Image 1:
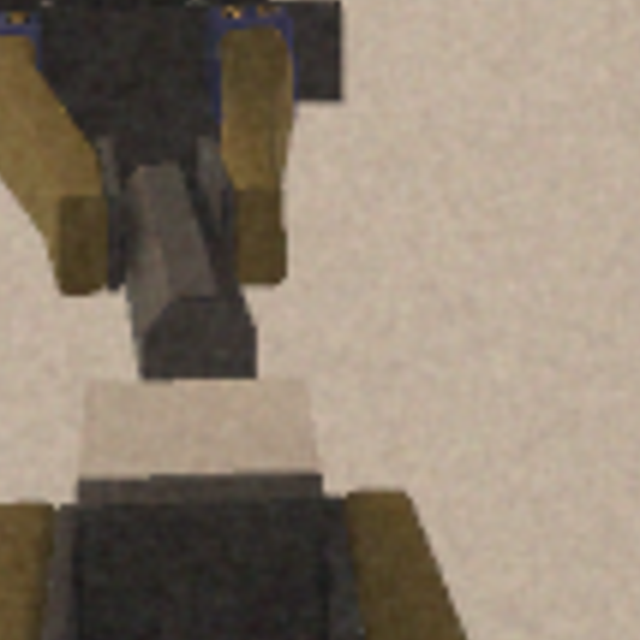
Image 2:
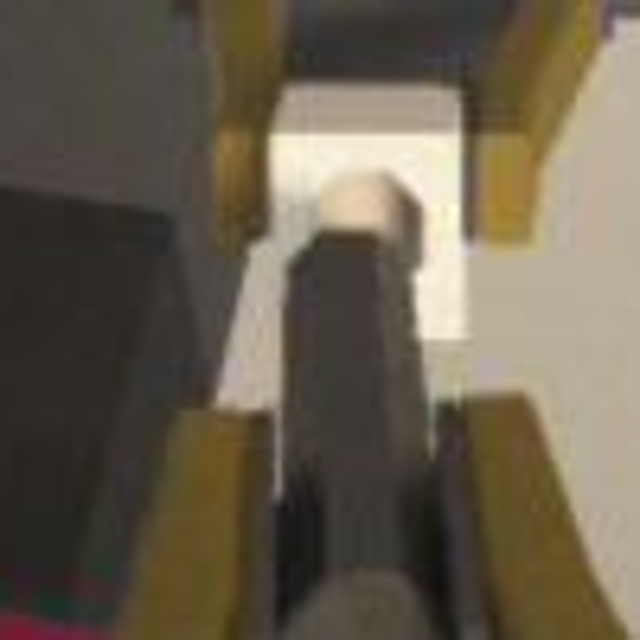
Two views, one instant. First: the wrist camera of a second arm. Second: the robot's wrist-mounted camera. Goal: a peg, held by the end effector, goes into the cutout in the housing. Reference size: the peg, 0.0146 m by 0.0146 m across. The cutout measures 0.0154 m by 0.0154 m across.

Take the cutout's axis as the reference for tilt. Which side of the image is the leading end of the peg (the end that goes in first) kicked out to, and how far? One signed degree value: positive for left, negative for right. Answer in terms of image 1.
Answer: -5.3°
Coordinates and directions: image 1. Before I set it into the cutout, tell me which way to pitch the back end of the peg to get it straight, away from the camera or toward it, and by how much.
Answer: Toward the camera by 4.5°
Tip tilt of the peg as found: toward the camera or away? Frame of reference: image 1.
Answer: As found, the tip is tilted 4.5° toward the camera.
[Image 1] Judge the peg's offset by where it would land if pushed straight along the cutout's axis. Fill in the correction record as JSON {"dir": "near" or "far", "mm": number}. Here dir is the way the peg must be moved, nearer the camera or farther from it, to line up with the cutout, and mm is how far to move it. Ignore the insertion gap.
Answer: {"dir": "far", "mm": 3}
